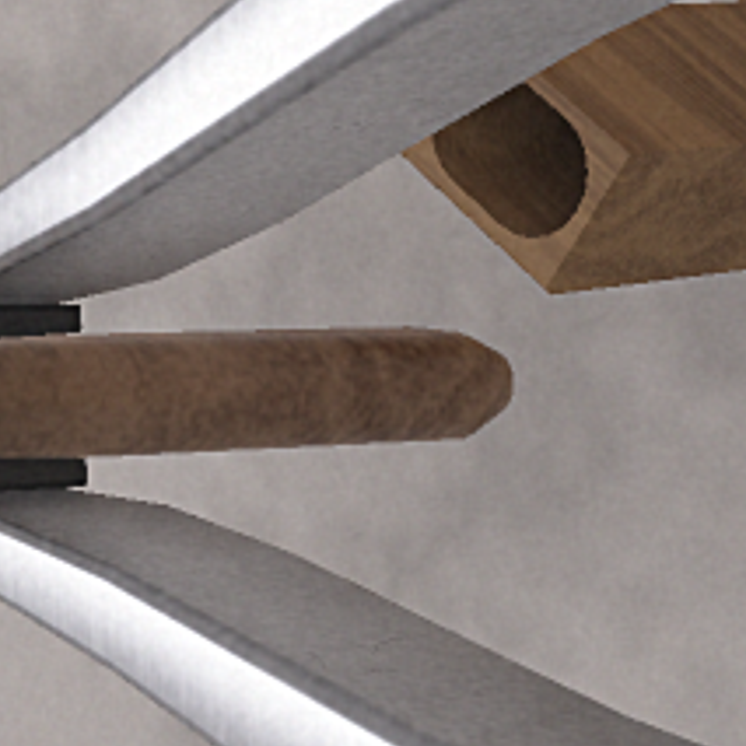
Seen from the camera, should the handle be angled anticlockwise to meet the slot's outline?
No
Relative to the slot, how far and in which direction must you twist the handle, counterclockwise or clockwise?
Twist it 36.4° clockwise.
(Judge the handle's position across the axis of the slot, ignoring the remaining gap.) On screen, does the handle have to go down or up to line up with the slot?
Up
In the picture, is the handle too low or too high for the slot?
It's too low in the picture.
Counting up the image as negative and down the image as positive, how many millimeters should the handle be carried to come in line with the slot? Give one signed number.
-15.4 mm
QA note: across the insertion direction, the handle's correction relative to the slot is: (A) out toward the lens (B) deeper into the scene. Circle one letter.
A
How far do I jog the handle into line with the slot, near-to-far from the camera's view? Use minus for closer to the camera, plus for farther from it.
-2.6 mm
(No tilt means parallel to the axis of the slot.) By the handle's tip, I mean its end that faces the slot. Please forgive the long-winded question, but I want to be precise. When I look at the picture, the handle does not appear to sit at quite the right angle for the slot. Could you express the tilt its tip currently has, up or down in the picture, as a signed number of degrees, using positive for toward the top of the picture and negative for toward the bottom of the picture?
-4.6°
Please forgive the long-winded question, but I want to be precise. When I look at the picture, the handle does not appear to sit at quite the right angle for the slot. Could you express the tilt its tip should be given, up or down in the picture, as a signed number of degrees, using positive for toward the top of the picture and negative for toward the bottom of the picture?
+4.6°
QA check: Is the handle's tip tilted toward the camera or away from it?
The tip is tilted 11.5° toward the camera.
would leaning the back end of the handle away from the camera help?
no
